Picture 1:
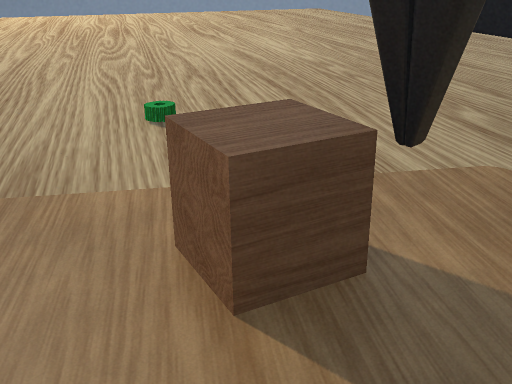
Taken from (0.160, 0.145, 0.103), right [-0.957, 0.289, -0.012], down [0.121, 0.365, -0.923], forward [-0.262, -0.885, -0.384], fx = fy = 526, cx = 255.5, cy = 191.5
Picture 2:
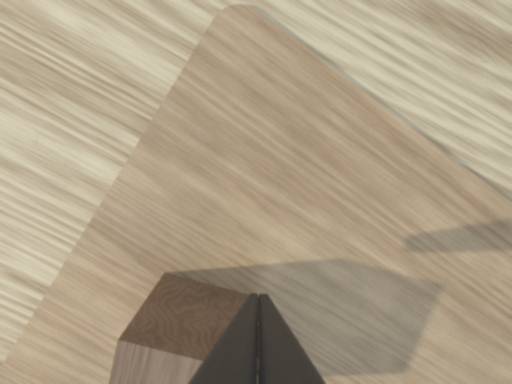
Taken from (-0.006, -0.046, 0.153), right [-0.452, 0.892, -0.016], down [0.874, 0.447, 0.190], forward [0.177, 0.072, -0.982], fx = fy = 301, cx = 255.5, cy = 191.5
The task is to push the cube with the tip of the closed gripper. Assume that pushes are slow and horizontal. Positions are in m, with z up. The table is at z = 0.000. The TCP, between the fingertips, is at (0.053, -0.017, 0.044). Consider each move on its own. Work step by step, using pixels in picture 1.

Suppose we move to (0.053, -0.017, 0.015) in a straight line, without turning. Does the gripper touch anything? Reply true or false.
Path of the gripper's tip: (410, 143) to (402, 216)
Height above the table: 0.044 m to 0.015 m
Nothing is in the way.
Answer: false

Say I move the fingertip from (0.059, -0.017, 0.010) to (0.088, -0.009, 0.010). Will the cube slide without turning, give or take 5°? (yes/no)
Center of mass: (265, 194)
Path: (387, 228) to (325, 249)
Looking along the push, its line passes 0.021 m left of the center of mass.
Pushing on the left turns it clockwise.
Answer: no
